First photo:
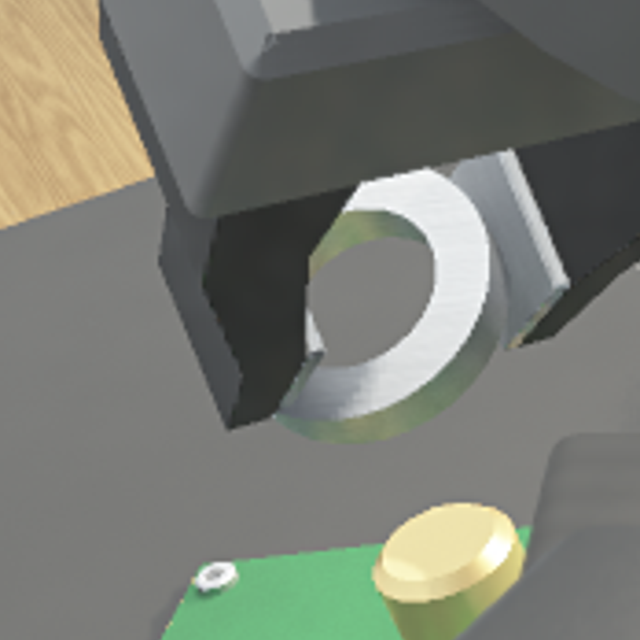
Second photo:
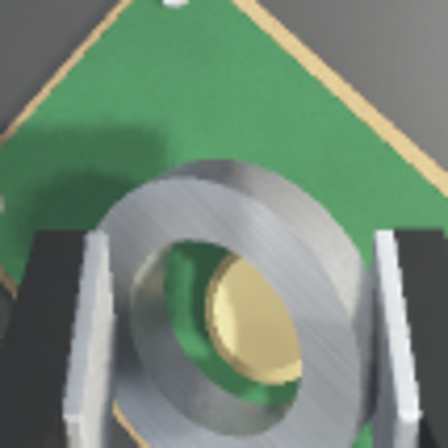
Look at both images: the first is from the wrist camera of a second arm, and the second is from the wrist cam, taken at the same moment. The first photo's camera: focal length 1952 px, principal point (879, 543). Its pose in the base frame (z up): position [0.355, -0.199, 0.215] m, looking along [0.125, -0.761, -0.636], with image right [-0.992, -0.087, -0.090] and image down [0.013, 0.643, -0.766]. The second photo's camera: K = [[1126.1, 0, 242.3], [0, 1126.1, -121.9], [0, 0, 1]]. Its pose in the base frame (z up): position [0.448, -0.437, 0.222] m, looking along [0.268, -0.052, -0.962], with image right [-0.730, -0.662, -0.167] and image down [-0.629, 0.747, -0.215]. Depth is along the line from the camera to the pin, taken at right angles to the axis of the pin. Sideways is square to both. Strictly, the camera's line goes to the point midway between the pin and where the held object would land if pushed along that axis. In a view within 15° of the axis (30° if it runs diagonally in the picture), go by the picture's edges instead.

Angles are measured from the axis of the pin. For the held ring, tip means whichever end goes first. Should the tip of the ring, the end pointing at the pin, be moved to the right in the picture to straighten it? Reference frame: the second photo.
No

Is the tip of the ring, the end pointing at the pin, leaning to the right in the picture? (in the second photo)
Yes

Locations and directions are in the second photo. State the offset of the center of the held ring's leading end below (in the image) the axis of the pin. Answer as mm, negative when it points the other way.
-2

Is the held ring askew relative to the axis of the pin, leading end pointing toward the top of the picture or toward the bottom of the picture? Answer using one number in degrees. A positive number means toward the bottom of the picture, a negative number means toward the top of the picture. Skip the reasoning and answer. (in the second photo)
-22

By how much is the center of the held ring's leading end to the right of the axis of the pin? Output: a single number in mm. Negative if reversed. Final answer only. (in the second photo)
5

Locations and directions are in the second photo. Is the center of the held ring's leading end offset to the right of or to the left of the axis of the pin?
Right
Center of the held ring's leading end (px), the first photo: (374, 314)
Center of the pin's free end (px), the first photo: (438, 541)
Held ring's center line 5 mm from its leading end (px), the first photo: (358, 295)
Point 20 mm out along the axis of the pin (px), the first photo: (385, 426)
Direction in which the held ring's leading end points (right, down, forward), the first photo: [0.19, 0.37, 0.91]
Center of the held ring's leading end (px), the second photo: (243, 310)
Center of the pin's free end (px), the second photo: (267, 309)
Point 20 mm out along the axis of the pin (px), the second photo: (232, 319)
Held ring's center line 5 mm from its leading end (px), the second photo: (221, 329)
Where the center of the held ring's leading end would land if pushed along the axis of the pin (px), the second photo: (302, 295)
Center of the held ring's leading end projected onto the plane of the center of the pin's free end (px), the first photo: (464, 516)

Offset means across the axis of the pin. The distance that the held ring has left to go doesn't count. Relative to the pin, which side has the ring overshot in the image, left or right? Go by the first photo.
Right

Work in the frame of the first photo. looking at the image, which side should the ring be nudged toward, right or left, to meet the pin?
left

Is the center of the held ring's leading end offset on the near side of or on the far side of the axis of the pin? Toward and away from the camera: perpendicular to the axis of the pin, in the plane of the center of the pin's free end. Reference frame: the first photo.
Far side

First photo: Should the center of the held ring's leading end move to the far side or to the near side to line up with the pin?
Near side
